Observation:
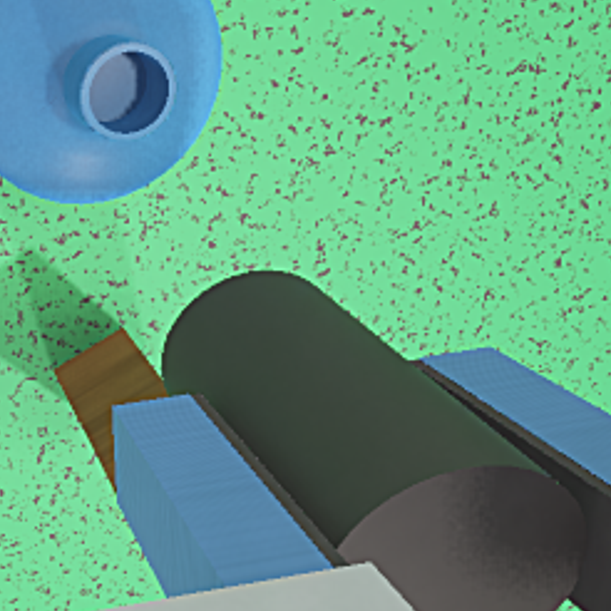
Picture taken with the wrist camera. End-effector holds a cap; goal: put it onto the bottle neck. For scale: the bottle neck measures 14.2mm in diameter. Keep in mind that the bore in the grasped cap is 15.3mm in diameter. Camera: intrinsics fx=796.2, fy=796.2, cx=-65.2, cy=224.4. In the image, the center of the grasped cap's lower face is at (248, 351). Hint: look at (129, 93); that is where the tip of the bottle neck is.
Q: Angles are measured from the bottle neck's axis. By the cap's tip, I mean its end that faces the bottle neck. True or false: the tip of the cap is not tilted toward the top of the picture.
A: False
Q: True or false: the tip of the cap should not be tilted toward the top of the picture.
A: True
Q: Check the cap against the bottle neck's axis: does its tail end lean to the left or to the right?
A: Left
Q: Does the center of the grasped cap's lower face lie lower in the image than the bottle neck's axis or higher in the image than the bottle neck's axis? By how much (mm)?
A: Lower, 22 mm
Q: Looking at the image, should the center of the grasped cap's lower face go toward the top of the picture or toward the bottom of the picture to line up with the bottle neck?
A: Up
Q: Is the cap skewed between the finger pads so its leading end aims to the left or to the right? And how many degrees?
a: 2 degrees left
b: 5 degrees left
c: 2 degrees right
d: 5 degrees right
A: c
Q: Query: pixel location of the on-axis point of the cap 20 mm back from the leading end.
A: (355, 471)
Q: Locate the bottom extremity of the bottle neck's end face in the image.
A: (125, 142)
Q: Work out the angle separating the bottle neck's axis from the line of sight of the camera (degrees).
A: 22 degrees
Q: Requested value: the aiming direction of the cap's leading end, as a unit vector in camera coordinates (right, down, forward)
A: [-0.09, -0.36, 0.93]
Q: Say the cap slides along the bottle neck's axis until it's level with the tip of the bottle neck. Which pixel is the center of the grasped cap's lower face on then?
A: (135, 240)
